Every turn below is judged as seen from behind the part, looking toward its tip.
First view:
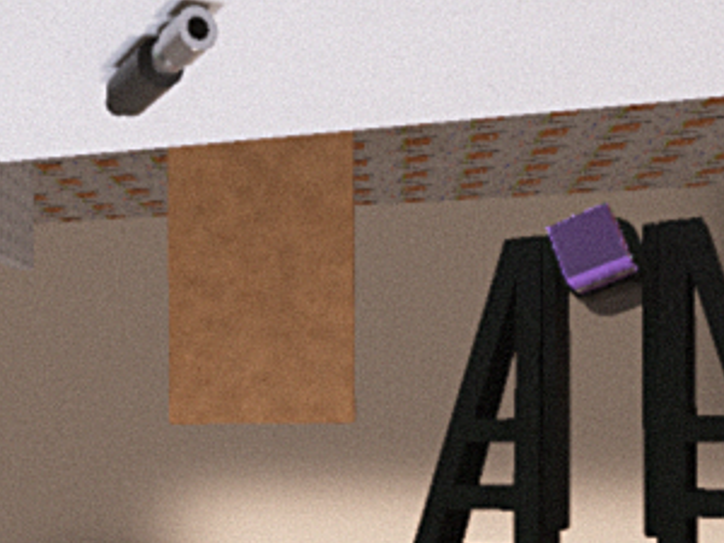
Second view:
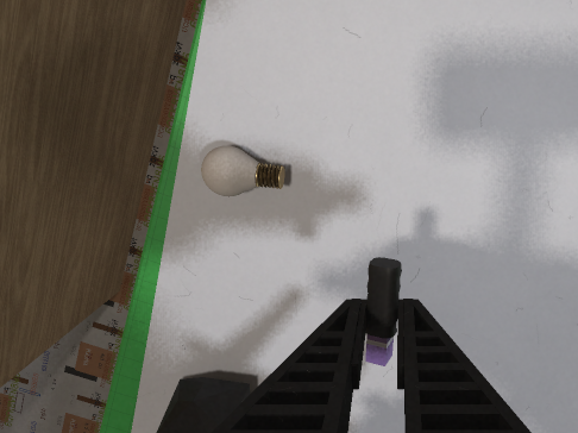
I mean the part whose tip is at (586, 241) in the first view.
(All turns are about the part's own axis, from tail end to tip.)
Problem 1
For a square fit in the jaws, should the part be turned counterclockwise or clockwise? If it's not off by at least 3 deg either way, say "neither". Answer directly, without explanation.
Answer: counterclockwise
